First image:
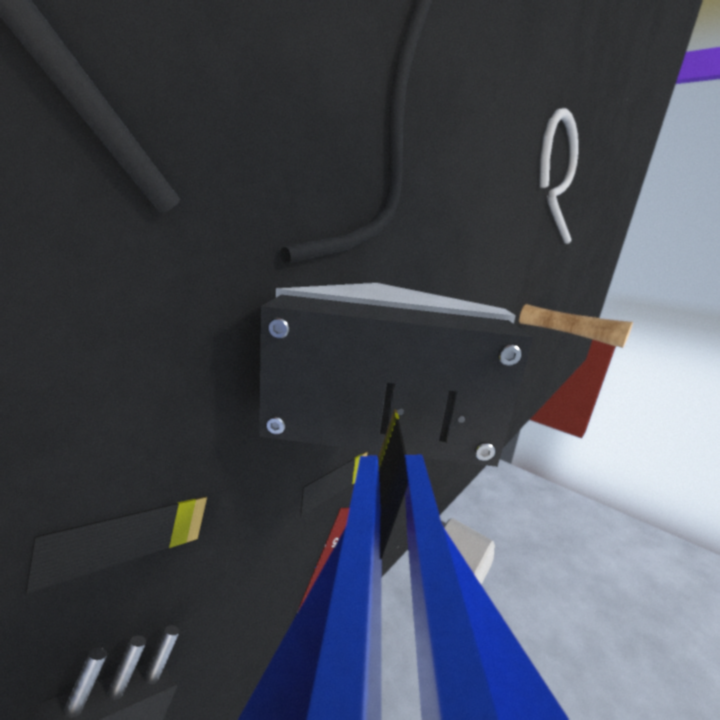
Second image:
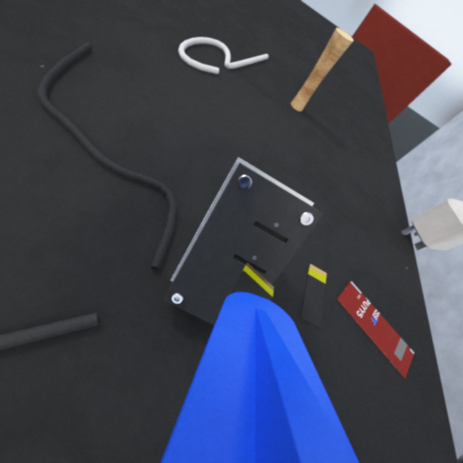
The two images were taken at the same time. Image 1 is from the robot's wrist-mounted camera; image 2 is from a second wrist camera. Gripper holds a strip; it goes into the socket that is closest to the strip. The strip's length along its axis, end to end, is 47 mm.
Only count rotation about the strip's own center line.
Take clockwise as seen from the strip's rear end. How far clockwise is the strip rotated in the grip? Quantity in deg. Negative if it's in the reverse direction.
20
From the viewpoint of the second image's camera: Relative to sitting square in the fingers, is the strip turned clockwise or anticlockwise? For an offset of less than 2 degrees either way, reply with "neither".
Clockwise
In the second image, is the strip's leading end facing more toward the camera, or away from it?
Away
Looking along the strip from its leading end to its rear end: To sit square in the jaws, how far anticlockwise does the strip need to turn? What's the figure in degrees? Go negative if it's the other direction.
-20
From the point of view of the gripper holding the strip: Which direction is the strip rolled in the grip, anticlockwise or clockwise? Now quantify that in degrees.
20 degrees clockwise
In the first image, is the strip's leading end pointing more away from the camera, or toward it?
Away
